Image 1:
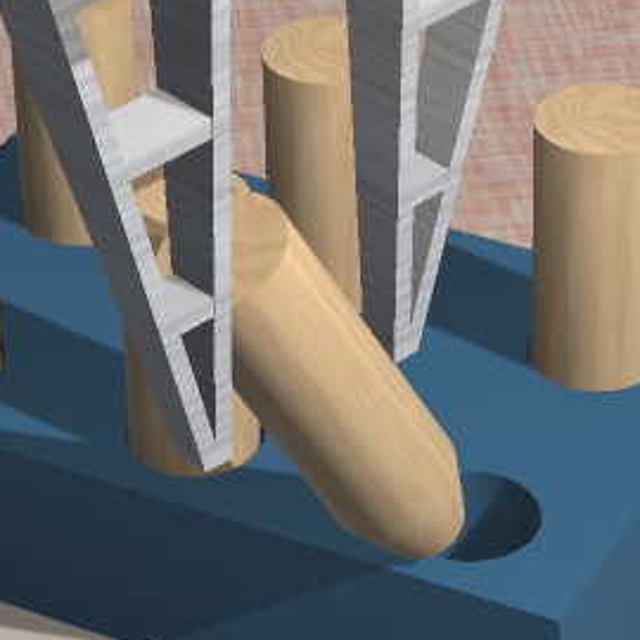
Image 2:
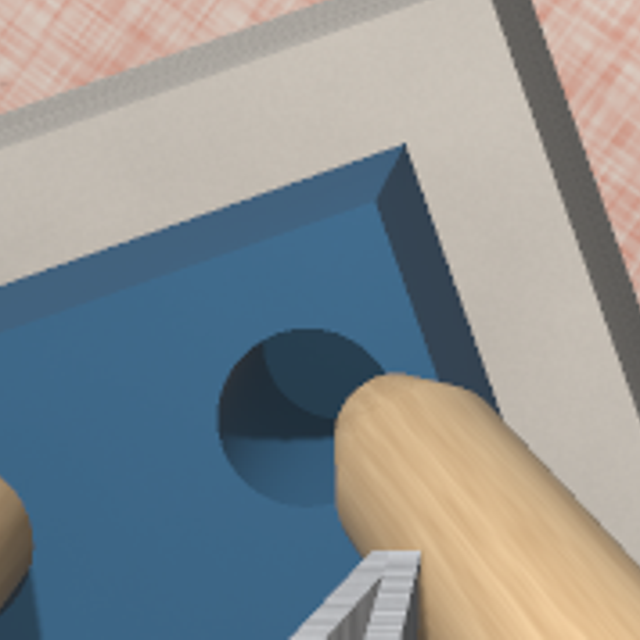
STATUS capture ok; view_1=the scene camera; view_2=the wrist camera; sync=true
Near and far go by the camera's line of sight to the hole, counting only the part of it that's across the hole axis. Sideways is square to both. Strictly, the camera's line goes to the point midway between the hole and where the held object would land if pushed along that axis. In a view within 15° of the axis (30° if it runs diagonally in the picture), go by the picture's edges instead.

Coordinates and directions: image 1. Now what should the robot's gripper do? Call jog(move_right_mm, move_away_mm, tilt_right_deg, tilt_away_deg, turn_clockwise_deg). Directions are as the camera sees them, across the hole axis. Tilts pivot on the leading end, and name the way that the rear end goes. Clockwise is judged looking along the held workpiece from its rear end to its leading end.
jog(5.9, 7.3, 23, 17, 0)
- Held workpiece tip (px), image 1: (425, 523)
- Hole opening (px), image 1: (468, 515)
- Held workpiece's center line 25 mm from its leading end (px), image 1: (350, 423)
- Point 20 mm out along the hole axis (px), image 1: (468, 400)
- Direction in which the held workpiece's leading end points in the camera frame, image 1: [0.45, 0.58, 0.68]
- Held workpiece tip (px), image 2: (385, 424)
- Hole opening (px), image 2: (307, 417)
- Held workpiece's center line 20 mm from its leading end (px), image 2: (456, 516)
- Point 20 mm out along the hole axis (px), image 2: (270, 499)
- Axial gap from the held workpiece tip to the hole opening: 4 mm
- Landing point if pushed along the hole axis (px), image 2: (390, 408)
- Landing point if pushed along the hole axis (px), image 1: (425, 548)
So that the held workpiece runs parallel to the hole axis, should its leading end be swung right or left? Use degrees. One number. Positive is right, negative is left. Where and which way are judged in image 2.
28
